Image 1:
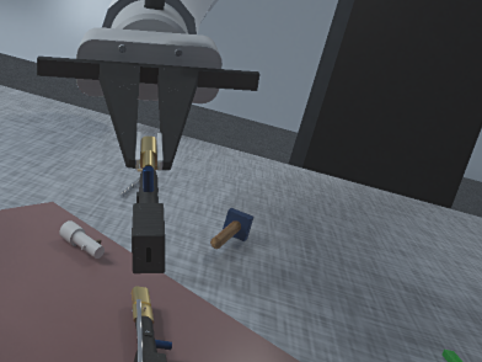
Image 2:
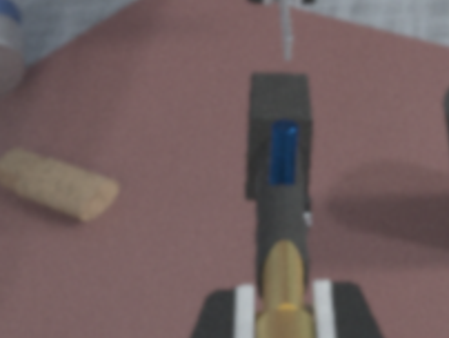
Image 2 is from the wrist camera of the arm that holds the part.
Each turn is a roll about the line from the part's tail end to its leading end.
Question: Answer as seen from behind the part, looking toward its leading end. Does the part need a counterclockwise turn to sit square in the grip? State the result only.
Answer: yes
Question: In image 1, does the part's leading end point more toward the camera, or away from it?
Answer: toward
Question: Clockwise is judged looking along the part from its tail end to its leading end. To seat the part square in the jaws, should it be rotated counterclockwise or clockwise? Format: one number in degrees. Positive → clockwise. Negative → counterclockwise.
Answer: -5
